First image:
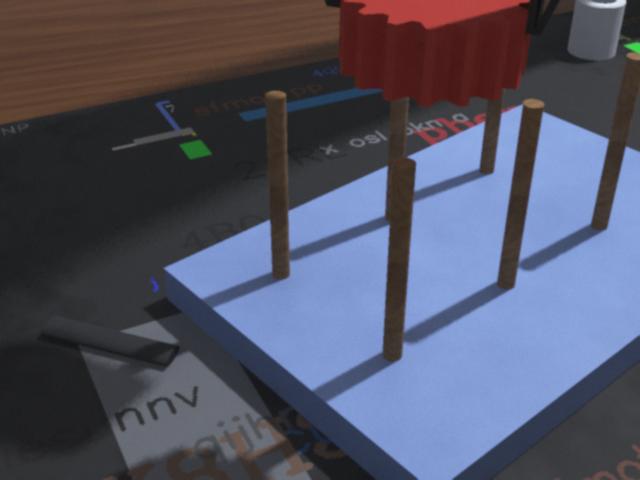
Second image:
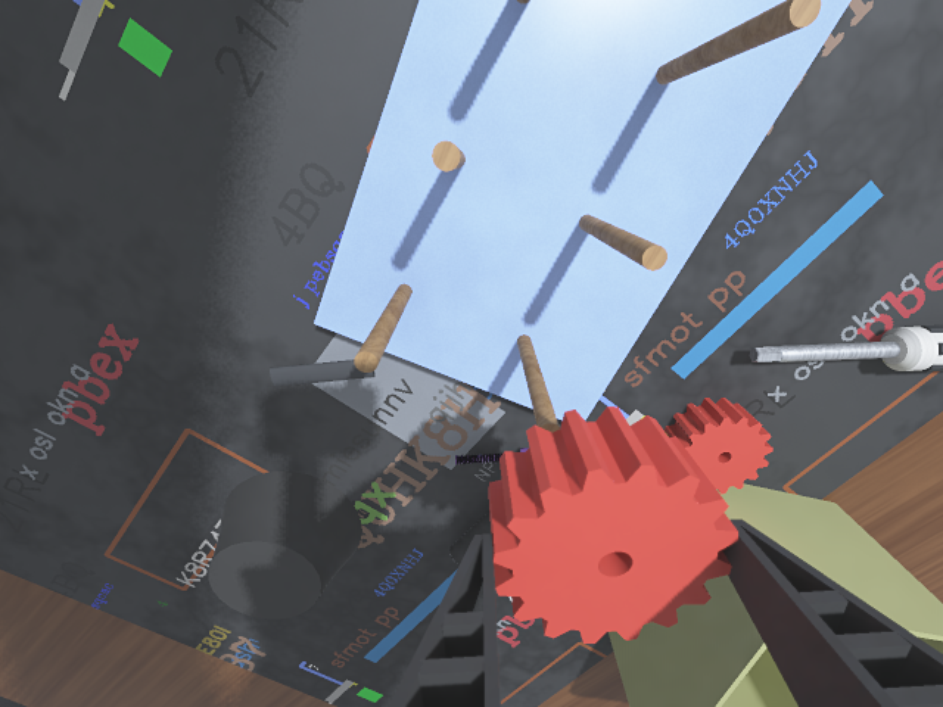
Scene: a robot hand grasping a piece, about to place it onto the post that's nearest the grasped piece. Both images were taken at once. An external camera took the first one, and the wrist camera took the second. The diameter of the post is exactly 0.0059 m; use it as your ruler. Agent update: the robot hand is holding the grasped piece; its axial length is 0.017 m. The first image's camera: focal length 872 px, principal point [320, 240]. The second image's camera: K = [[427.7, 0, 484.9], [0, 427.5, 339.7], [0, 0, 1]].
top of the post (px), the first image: [404, 163]
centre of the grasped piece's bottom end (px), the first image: [430, 65]
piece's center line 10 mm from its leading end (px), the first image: [434, 25]
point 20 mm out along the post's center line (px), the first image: [409, 90]
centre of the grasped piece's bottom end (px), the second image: [589, 493]
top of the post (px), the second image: [549, 432]
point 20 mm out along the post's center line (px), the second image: [564, 482]
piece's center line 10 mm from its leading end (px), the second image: [602, 530]
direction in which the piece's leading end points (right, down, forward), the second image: [-0.04, -0.39, 0.92]
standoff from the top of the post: 26.1 mm
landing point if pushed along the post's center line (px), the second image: [565, 424]
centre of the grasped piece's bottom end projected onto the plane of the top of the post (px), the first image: [422, 162]

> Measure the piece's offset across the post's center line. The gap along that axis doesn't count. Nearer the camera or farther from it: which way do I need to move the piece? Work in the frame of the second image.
Farther from it.

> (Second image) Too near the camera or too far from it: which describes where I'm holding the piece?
Too near the camera.

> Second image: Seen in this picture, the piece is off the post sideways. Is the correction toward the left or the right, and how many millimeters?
Toward the left, 4.6 mm

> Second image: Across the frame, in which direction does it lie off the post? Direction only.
right
